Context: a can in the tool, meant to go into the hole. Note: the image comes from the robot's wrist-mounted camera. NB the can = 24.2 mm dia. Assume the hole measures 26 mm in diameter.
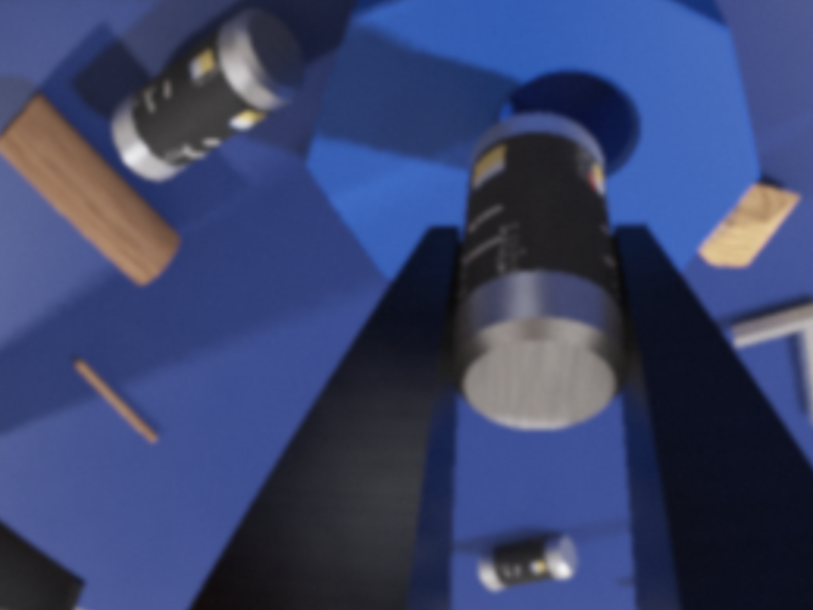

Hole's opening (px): (566, 132)
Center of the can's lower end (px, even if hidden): (536, 162)
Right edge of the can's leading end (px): (590, 160)
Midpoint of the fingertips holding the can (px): (537, 247)
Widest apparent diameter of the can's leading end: 109 px
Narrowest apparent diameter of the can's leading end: 87 px
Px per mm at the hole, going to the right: 5.2
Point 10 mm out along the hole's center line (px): (568, 163)
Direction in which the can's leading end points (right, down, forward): [-0.02, -0.68, 0.73]
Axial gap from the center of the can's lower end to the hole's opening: 0.80 cm
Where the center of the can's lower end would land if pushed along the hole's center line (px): (535, 137)
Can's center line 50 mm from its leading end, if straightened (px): (539, 390)
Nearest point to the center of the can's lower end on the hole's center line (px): (568, 157)
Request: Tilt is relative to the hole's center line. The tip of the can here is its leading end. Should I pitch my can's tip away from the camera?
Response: No.
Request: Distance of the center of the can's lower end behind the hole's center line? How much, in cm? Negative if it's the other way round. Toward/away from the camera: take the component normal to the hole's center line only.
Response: 0.10
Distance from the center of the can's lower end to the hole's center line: 0.61 cm
